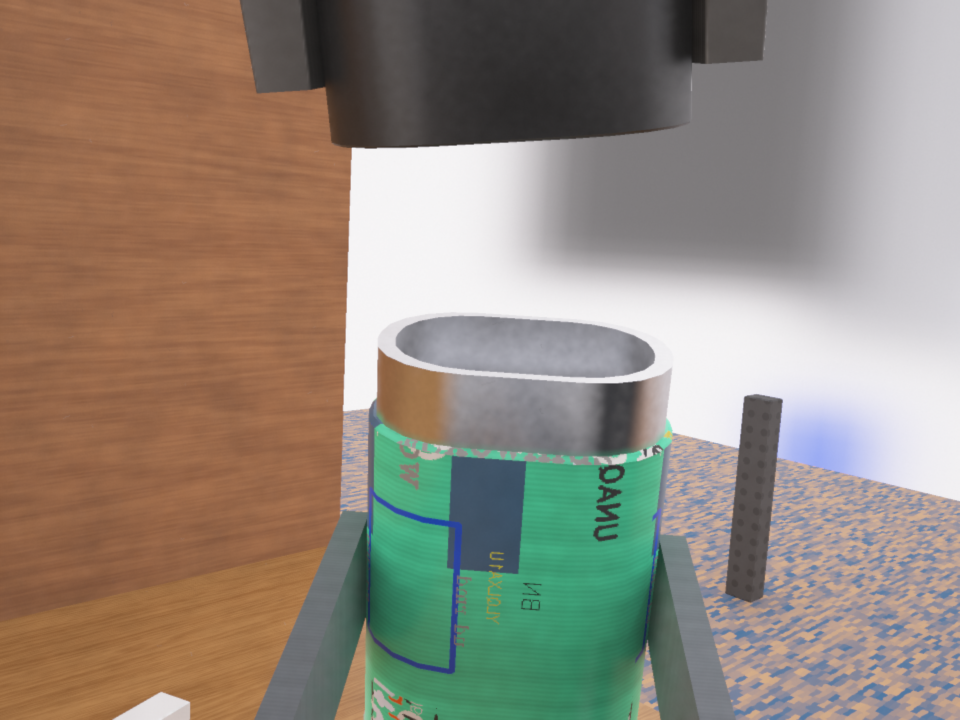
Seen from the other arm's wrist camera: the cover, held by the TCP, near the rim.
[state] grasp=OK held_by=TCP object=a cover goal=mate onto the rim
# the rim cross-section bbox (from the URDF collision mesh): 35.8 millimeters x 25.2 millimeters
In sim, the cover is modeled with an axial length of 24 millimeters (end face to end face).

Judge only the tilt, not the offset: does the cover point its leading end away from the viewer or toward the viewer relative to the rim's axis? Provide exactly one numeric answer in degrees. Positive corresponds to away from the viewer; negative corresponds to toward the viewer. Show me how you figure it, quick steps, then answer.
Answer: If it were straight, the cover would be seen about 85° from end-on
It's seen about 85° from end-on
Its tail end leans 85 - 85 = 0°
Answer: 0
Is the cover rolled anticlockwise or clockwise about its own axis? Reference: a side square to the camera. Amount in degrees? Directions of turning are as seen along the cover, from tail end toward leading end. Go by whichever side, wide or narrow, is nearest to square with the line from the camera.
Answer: clockwise, 3°
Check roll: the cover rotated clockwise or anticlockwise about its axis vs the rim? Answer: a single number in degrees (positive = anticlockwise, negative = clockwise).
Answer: -1
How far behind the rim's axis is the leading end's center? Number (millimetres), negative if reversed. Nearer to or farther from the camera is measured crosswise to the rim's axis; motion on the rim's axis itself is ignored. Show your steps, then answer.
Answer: Leading end at x=510, y=130, rim at x=524, y=344
Gap along the axis ≈ 25.4 mm
Pushed straight on, it lands at x=497, y=347
Its miss has a component of 5.3 px toward the viewer
Scale that way ≈ 2.51 px/mm
Offset = 5.3 / 2.51 = 2.1 mm
Answer: -2.1
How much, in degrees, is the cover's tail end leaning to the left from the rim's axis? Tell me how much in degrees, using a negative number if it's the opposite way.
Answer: 7
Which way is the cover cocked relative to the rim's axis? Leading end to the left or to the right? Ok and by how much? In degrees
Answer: right, 7°
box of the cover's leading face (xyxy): [332, 115, 691, 149]
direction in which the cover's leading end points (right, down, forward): [0.06, 0.95, 0.31]
